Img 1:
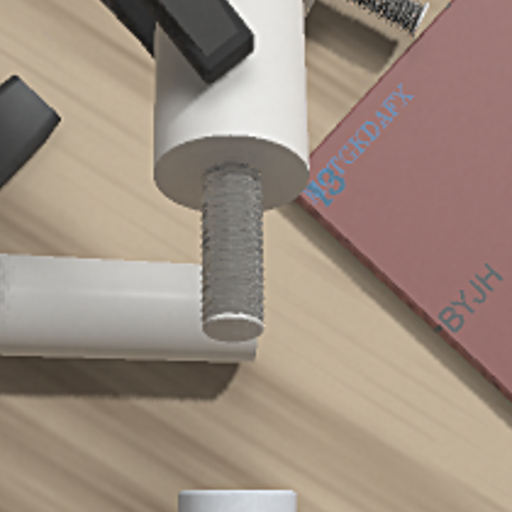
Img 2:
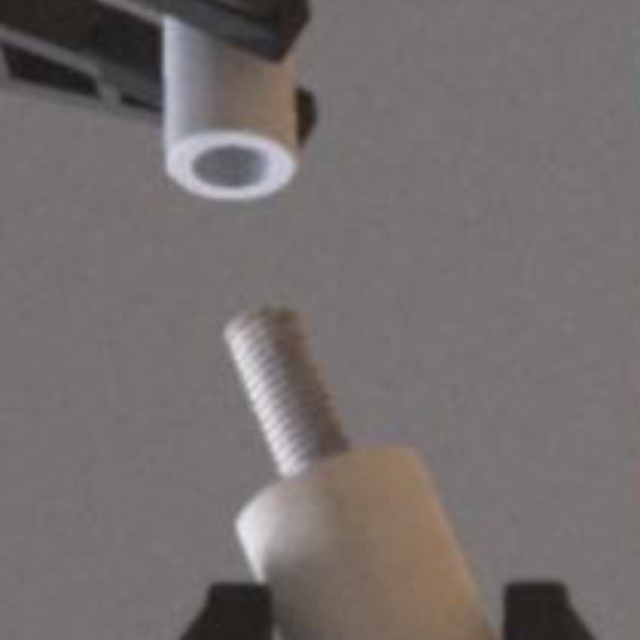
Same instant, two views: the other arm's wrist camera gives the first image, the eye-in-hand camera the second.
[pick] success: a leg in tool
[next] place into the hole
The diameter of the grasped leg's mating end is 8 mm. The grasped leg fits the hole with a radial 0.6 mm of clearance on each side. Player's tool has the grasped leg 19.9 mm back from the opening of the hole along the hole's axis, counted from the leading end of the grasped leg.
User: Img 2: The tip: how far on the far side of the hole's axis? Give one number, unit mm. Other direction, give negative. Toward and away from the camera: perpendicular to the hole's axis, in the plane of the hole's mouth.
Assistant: -0.6
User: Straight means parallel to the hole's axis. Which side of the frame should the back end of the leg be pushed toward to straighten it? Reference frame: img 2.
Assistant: Left
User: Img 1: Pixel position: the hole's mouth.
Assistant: x=237, y=490
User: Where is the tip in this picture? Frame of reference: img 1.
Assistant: x=233, y=330
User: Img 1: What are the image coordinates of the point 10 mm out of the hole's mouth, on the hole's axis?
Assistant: x=237, y=408
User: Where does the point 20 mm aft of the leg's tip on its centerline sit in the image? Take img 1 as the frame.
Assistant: x=231, y=187
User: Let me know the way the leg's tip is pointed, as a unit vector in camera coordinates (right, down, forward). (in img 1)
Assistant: [0.04, 0.94, -0.33]
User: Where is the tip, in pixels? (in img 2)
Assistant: x=260, y=322
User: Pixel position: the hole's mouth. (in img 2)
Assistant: x=232, y=167
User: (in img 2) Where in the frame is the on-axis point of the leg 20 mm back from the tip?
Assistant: x=325, y=483
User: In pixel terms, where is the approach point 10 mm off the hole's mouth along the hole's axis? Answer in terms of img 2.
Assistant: x=235, y=245
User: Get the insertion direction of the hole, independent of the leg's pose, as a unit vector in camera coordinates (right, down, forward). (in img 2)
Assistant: [-0.10, -0.92, 0.38]
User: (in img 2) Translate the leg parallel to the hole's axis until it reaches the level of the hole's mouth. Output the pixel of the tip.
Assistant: x=253, y=164
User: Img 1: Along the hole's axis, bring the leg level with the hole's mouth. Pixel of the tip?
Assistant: x=233, y=490
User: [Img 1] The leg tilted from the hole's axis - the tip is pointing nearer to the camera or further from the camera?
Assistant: nearer
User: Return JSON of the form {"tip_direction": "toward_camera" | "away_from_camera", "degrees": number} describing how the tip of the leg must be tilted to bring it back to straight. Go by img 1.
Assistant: {"tip_direction": "away_from_camera", "degrees": 17.4}
